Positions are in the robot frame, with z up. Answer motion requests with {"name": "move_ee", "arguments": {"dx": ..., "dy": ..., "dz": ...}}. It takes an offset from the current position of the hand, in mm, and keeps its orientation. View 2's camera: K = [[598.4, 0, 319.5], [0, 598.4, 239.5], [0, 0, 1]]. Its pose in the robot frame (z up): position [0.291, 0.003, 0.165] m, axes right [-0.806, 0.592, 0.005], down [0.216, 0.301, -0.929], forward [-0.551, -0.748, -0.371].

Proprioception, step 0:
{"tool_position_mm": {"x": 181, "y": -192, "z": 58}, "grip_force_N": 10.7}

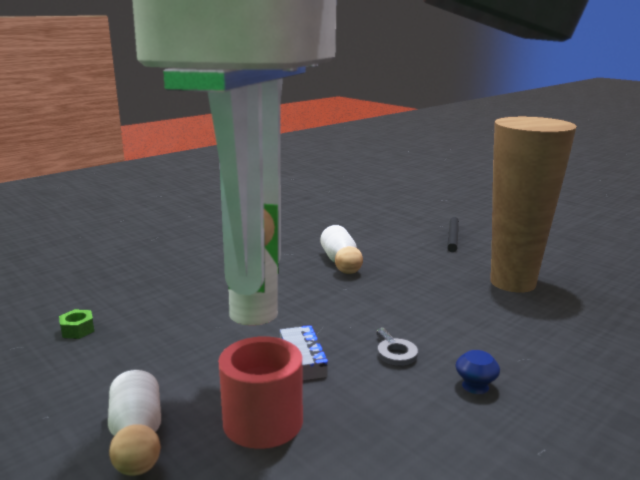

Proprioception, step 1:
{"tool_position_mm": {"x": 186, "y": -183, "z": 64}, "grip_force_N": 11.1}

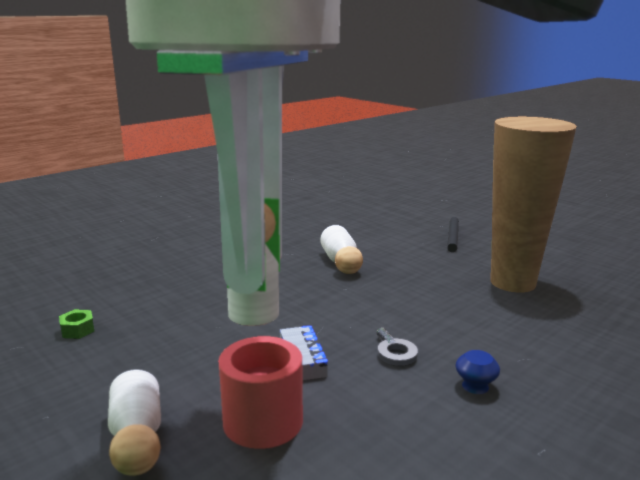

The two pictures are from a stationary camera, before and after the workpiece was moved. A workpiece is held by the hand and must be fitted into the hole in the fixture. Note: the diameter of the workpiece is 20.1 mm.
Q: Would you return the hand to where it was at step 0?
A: {"name": "move_ee", "arguments": {"dx": -5, "dy": -9, "dz": -6}}
